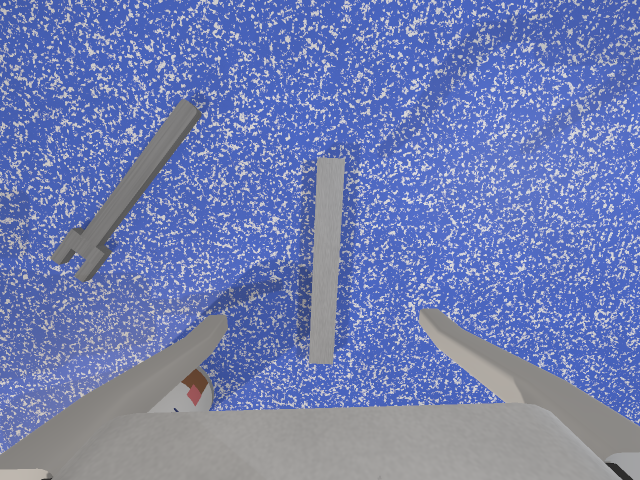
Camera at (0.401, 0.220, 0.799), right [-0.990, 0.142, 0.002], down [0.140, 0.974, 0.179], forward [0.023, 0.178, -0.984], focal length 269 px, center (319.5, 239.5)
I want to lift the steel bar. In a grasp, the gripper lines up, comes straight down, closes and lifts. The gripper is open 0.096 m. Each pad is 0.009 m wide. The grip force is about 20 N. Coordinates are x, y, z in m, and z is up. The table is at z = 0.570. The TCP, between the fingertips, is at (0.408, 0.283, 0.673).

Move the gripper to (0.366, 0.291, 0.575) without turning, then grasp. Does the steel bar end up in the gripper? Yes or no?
No

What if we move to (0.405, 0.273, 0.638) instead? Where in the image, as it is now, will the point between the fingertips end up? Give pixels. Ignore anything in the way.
(325, 277)

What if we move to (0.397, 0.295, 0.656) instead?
(344, 321)

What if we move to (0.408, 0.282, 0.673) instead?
(322, 318)

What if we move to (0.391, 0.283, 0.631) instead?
(347, 286)
